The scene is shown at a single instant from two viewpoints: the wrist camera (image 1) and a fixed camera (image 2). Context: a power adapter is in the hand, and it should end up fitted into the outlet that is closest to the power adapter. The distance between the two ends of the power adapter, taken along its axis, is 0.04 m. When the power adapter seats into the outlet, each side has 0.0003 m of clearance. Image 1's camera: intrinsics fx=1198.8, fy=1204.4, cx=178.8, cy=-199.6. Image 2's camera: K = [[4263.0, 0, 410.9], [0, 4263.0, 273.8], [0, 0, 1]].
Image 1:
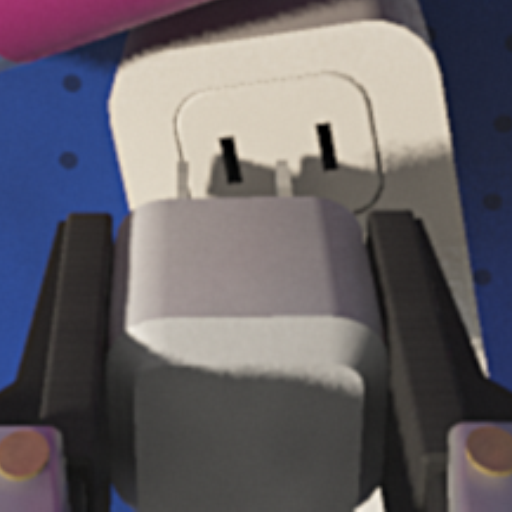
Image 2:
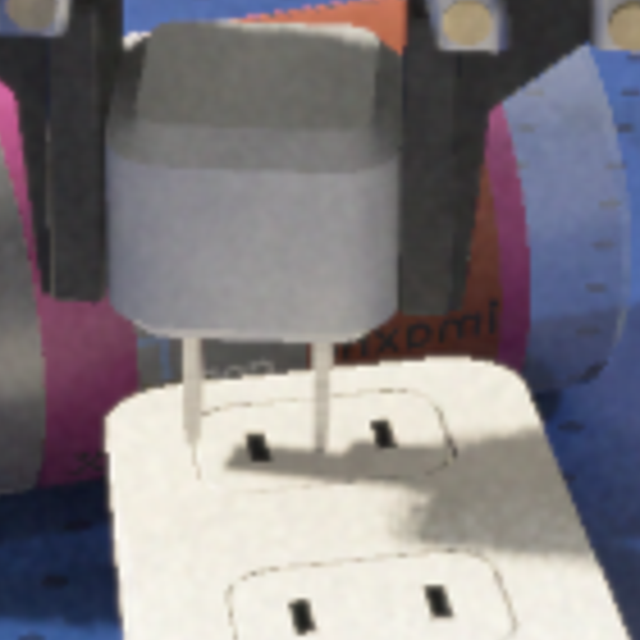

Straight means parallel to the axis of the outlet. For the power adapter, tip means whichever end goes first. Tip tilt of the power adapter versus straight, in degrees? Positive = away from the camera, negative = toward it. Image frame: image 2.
+8°
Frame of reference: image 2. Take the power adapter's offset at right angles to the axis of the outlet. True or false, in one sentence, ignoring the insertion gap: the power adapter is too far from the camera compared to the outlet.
False, it is not too far from the camera.
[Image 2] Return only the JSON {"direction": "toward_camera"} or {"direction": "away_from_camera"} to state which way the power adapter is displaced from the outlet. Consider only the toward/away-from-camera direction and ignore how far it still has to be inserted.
{"direction": "toward_camera"}
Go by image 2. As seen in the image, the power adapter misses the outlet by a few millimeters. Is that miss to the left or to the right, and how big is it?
To the left, 6.2 mm
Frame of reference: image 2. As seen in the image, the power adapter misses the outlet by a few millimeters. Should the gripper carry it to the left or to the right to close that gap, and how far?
To the right, 6.2 mm
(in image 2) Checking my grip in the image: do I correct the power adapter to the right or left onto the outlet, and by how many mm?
Right, 6.2 mm
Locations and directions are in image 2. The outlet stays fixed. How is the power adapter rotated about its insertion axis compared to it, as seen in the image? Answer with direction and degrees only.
clockwise 11 degrees
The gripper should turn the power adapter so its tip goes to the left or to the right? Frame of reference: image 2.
So the tip goes to the right.
